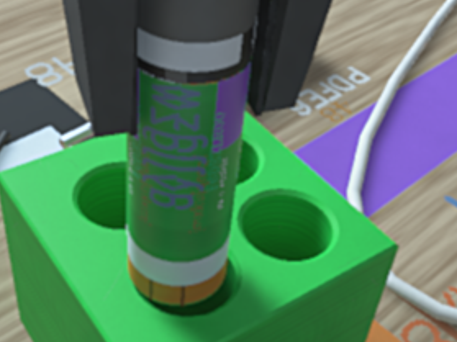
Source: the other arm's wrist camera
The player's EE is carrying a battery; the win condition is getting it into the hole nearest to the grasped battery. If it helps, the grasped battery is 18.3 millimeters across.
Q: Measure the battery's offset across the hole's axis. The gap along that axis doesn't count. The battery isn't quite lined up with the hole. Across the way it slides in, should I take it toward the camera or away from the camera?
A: toward

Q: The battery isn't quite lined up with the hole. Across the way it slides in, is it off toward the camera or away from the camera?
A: away

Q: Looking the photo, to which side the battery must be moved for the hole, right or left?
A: Right

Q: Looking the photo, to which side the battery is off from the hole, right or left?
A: Left

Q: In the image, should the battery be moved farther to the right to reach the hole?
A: Yes
